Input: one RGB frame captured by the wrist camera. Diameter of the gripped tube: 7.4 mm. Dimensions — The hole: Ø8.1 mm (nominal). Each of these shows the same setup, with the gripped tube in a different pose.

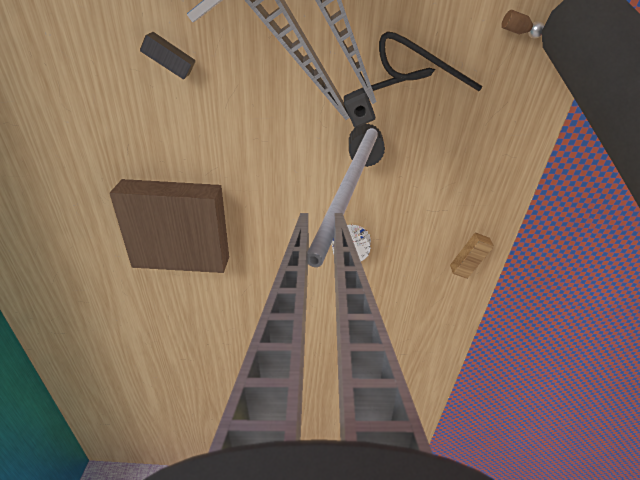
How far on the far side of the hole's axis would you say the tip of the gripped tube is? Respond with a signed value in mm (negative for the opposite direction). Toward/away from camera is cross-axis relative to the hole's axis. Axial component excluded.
1.7

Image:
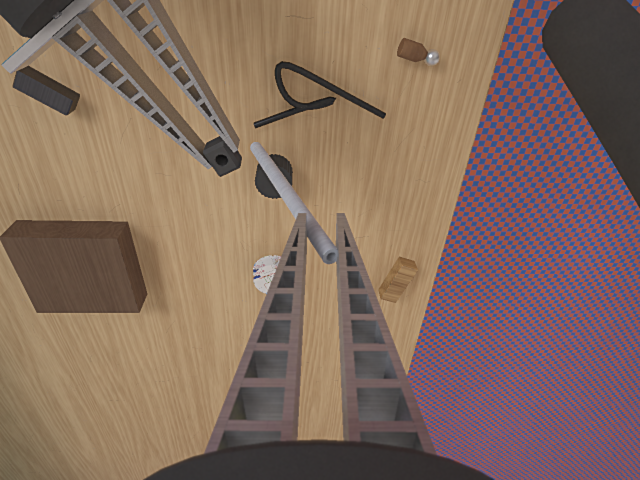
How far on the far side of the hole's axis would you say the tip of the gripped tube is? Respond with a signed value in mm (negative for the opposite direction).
-17.0

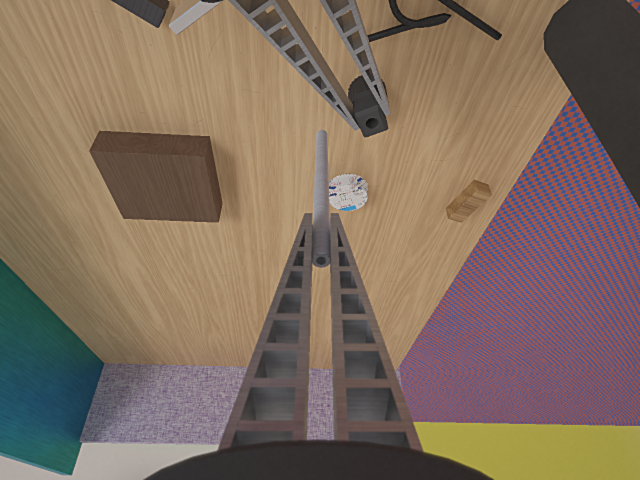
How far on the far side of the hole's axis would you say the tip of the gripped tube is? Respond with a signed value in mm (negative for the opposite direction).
0.2
